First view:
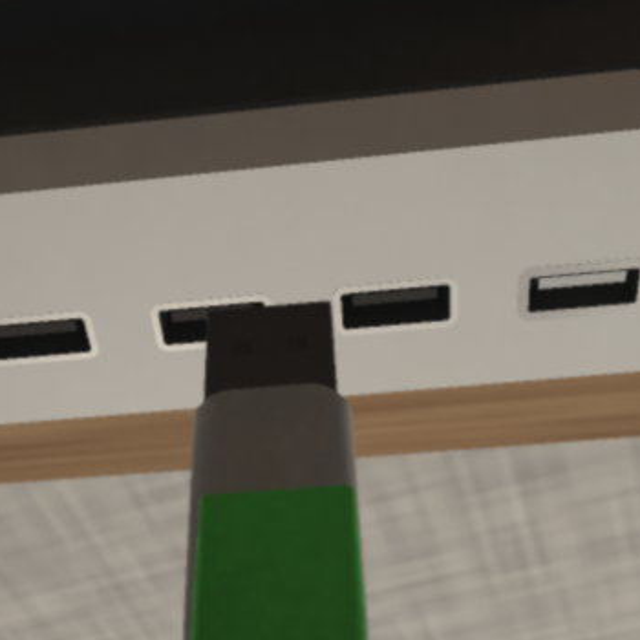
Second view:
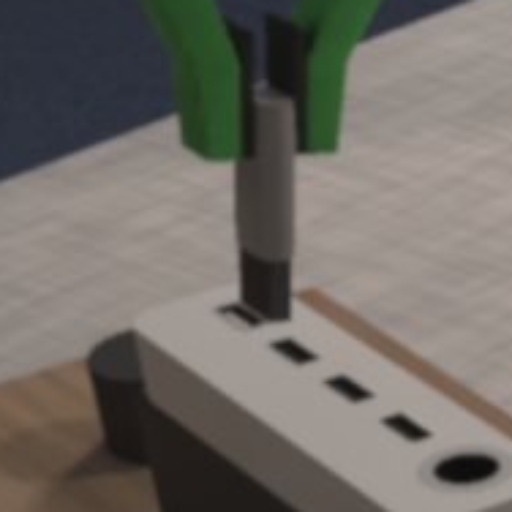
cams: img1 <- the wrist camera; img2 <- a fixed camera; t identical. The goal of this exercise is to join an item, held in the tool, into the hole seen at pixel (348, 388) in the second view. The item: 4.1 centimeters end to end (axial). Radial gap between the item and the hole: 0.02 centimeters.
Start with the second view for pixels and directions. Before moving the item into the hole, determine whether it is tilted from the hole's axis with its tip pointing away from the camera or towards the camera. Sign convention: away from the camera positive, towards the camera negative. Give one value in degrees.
-4
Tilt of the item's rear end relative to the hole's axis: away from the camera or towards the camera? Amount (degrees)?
4° away
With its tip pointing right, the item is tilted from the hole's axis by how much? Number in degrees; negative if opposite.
-10
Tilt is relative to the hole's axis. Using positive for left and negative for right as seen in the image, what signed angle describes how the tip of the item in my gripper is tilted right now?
10°
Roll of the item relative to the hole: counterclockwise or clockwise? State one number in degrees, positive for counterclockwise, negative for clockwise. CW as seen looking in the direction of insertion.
0
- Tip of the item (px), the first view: (271, 320)
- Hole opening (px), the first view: (213, 323)
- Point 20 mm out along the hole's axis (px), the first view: (204, 432)
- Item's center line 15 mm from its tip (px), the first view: (272, 438)
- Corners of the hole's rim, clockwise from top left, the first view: (157, 310), (264, 300), (269, 336), (164, 345)
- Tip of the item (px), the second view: (265, 312)
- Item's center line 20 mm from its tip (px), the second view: (264, 207)
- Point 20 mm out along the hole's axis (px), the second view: (331, 291)
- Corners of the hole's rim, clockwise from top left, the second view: (320, 381), (343, 373), (377, 396), (353, 404)
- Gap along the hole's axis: 16.1 mm
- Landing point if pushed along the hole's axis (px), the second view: (280, 390)
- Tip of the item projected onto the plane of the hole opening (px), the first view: (271, 239)
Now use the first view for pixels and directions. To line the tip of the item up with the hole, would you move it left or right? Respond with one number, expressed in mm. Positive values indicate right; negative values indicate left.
-6.1
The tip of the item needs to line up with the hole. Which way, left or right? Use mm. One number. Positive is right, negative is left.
-6.1
